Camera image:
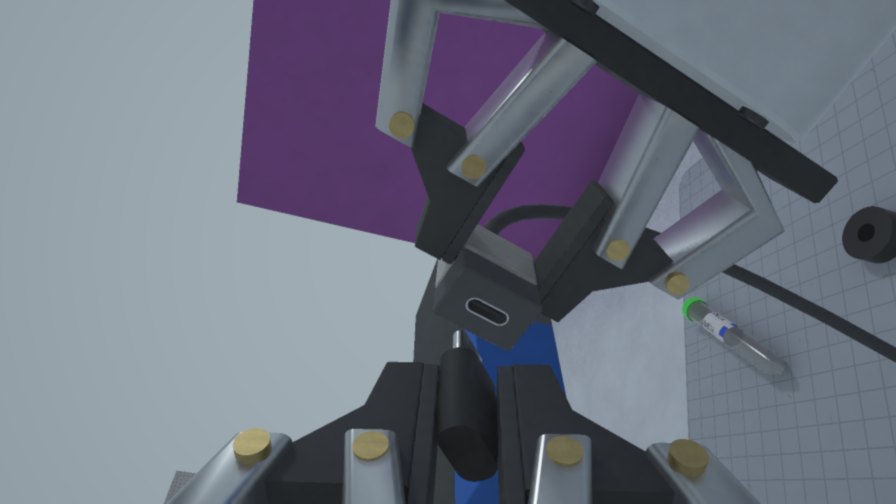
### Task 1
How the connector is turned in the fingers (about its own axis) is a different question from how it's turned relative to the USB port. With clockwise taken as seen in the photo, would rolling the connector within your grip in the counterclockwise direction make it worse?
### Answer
Yes
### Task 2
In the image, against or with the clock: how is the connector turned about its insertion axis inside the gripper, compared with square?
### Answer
against the clock
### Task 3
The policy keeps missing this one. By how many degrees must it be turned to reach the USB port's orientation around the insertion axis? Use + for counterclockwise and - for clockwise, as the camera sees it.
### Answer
34°
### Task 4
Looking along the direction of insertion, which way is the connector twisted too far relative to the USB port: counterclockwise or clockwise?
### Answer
clockwise
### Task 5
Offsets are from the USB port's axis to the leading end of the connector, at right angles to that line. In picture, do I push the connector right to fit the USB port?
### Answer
Yes
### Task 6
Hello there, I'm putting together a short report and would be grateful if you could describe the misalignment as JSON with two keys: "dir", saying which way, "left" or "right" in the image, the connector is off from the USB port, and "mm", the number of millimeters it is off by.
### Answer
{"dir": "left", "mm": 4}
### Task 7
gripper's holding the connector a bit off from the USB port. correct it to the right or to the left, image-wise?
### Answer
to the right
